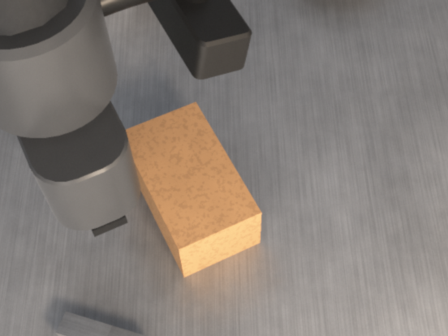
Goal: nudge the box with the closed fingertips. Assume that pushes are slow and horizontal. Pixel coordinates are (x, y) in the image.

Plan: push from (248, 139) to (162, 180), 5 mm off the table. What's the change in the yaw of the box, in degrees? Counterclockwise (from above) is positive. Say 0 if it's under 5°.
29
